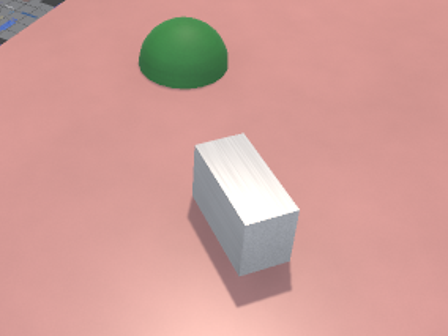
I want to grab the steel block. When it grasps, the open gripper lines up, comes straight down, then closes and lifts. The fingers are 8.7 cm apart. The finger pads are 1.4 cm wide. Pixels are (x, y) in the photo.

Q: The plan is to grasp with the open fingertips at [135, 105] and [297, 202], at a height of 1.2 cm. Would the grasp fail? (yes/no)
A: yes
